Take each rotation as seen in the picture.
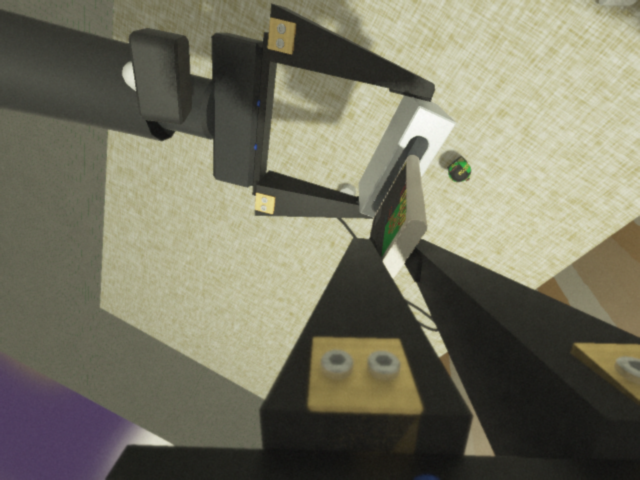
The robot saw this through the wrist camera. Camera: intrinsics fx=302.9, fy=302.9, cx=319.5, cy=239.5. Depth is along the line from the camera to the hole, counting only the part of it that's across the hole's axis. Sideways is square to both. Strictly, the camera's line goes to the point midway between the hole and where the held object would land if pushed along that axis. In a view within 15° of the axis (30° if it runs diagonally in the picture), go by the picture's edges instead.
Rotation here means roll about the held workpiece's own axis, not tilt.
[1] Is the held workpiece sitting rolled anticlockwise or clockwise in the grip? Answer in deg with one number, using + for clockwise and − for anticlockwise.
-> 21
